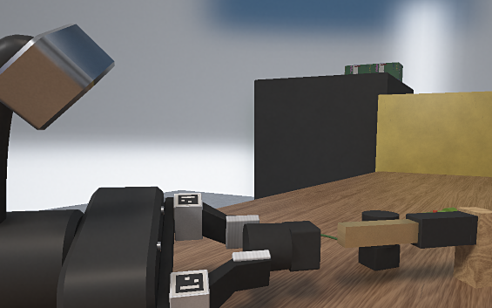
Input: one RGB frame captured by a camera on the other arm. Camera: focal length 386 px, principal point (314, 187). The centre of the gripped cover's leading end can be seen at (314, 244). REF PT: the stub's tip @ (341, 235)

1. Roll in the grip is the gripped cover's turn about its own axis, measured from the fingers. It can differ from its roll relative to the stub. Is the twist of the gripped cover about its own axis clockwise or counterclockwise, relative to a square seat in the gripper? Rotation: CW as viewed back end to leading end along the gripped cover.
counterclockwise

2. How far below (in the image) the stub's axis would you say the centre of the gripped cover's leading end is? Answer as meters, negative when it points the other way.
0.0045

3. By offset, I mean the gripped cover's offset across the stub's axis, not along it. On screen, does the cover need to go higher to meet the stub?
Yes
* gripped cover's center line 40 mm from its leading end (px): (249, 248)
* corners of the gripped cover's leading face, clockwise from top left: (308, 220), (321, 229), (320, 270), (307, 257)
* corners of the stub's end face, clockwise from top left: (337, 222), (345, 227), (345, 248), (337, 242)
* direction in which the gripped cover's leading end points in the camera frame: [0.95, -0.02, 0.31]

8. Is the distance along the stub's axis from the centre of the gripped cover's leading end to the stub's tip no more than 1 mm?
no
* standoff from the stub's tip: 0.0179 m
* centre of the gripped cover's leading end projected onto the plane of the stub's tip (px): (341, 242)
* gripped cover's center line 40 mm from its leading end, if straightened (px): (249, 248)
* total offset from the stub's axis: 0.0046 m
